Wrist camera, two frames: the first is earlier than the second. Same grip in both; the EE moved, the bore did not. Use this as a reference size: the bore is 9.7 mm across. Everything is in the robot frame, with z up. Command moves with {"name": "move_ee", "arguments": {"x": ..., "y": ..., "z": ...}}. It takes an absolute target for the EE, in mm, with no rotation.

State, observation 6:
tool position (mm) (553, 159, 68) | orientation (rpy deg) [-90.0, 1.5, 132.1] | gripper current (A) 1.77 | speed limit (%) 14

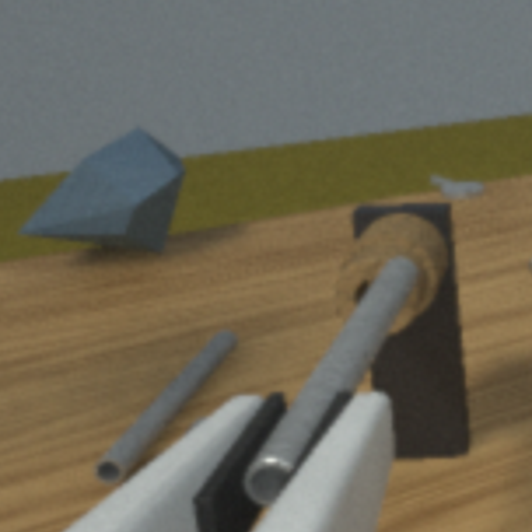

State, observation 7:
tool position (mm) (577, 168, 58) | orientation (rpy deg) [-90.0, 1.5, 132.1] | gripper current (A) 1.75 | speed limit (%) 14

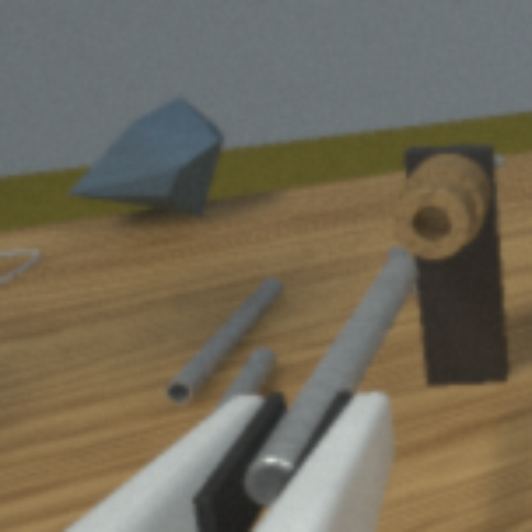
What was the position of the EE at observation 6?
(553, 159, 68)

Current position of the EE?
(577, 168, 58)

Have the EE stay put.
{"name": "move_ee", "arguments": {"x": 577, "y": 168, "z": 58}}
